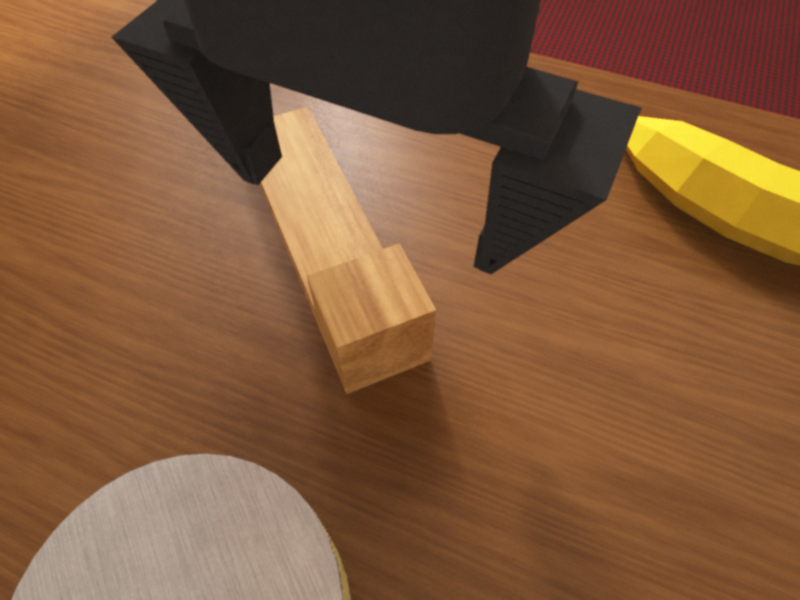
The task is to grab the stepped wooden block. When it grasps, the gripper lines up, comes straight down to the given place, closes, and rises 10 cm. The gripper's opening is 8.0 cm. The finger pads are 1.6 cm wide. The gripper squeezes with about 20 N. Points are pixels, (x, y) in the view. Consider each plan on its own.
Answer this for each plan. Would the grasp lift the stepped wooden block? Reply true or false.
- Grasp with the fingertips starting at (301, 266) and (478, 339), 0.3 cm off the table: false
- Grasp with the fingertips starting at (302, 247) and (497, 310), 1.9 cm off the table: false
